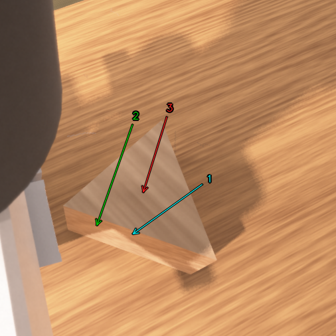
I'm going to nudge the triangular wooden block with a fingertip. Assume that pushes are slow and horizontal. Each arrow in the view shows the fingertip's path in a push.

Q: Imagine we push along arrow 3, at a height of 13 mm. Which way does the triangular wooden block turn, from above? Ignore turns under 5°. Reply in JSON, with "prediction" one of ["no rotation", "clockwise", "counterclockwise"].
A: {"prediction": "counterclockwise"}
